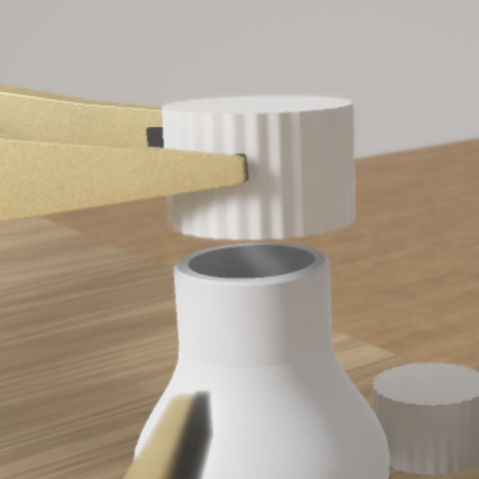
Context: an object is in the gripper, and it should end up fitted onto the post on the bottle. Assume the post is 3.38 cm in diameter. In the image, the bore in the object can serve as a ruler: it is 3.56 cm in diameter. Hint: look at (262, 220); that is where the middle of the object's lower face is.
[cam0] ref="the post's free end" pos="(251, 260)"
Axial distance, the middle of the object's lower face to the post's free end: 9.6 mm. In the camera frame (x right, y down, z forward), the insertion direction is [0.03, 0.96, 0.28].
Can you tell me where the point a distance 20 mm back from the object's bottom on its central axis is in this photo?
(259, 126)
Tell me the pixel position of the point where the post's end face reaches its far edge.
(251, 242)
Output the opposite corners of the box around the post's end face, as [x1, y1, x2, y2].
[176, 242, 325, 281]
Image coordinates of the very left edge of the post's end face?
(176, 264)
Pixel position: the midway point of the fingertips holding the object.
(276, 149)
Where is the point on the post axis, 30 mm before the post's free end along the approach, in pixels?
(244, 123)
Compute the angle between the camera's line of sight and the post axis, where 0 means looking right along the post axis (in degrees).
74.9°
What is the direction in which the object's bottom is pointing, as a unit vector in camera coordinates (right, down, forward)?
[0.02, 0.97, 0.24]
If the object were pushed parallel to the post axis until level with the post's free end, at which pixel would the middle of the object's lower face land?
(264, 263)
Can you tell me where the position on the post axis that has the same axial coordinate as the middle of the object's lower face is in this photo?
(249, 217)
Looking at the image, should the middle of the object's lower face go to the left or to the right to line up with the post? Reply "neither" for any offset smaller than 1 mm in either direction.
Left
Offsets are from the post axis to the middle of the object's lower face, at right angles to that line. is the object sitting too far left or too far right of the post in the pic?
too far right
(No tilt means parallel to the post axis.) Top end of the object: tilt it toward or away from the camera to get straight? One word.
toward
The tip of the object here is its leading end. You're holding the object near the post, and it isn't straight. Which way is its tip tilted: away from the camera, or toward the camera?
toward
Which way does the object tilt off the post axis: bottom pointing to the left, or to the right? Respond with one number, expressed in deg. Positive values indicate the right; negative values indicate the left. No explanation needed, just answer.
-0.8
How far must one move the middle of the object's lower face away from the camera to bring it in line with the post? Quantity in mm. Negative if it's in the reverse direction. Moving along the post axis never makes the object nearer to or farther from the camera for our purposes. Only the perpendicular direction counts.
3.0
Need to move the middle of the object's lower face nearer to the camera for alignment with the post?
No
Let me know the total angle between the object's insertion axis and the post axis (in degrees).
2.4°
